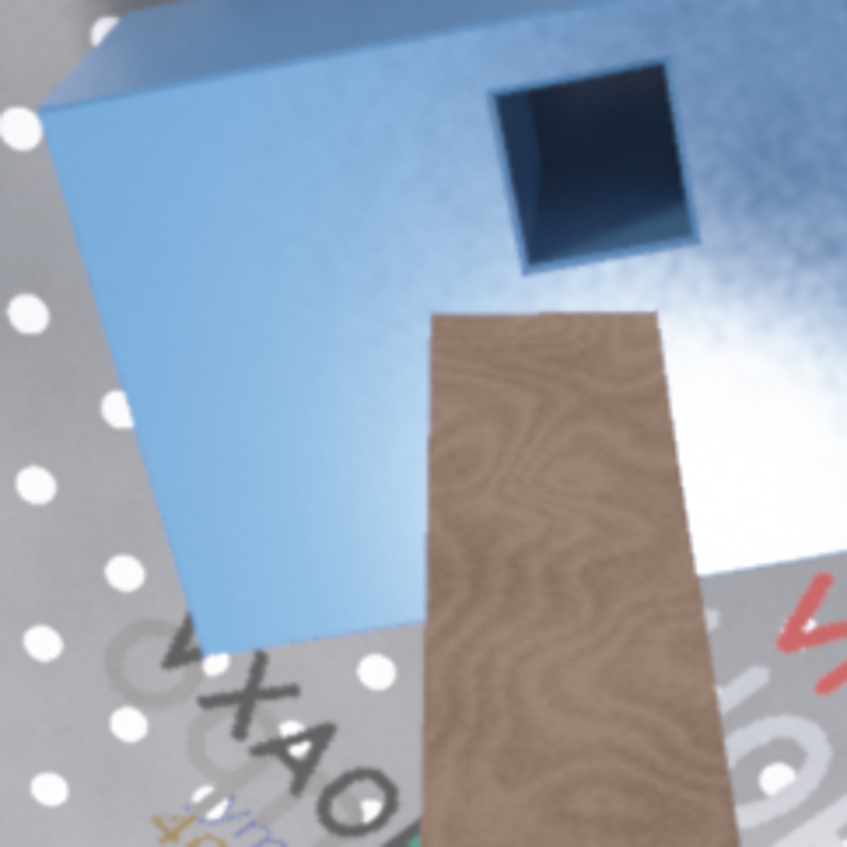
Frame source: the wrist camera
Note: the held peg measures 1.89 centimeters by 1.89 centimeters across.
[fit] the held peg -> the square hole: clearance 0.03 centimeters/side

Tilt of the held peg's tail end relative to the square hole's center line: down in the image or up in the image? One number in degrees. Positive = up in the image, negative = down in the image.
-7

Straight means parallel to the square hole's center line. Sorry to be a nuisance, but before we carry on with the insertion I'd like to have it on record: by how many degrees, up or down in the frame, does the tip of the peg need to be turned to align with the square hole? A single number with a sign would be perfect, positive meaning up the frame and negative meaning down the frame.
-7°

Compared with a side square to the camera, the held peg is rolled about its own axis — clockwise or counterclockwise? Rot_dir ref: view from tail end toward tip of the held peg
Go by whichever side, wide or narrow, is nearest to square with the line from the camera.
clockwise

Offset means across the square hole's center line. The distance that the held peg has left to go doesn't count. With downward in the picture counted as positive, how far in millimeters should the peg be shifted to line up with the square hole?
-1.1 mm

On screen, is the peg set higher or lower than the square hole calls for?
lower

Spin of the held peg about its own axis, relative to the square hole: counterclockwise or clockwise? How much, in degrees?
clockwise, 11°

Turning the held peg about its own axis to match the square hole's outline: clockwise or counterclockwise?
counterclockwise

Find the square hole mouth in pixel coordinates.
[594, 168]

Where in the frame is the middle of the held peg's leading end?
[545, 416]

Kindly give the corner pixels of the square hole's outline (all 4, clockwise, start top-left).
[493, 96], [664, 64], [693, 238], [528, 268]

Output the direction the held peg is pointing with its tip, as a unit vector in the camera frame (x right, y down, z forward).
[-0.05, -0.64, 0.77]

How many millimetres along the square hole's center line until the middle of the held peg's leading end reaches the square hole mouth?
Can't tell exactly from nearly end-on: roughly 67 to 96 mm. A look from the side would settle it.

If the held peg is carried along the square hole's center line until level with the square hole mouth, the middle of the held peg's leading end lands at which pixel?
[568, 178]

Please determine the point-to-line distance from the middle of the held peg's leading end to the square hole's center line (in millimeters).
3.2 mm
